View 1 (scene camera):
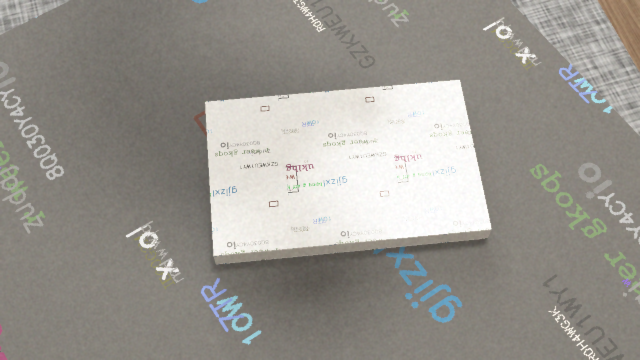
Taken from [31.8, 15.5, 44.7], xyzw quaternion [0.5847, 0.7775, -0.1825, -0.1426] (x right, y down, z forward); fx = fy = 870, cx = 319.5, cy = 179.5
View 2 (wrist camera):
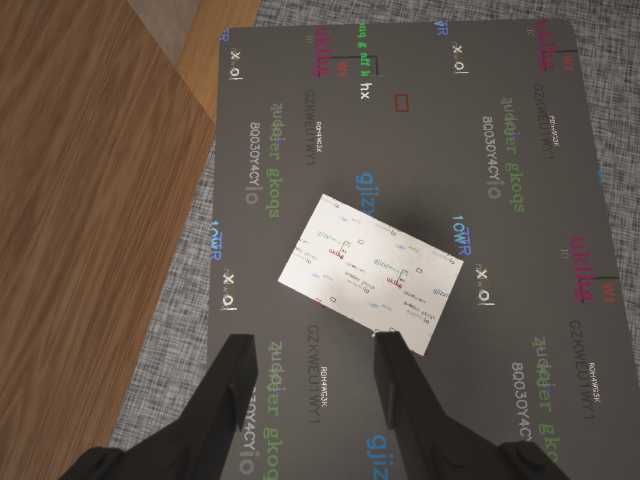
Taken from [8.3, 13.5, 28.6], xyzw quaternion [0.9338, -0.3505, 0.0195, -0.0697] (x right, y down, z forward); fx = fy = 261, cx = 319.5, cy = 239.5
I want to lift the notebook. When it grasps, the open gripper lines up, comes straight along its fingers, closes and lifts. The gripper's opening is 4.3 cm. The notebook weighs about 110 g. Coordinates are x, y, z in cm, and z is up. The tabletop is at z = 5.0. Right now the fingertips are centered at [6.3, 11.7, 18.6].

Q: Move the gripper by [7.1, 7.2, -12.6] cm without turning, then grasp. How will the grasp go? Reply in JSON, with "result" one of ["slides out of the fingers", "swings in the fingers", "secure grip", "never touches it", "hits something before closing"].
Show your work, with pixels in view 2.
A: Open fingertips: [302, 195] and [350, 194]
Their height above the table: 1.0 cm
Way in: clear.
The fingers overlap it by 0.6 cm from their tips.
They meet a corner or a slope.
That's too steep for friction to hold.
Answer: {"result": "slides out of the fingers"}

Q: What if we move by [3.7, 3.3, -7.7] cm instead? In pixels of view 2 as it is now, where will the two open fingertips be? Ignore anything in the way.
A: [296, 247] and [359, 245]

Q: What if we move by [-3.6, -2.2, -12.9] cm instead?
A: [278, 360] and [330, 359]

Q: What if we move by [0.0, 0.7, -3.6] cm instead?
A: [266, 322] and [351, 320]
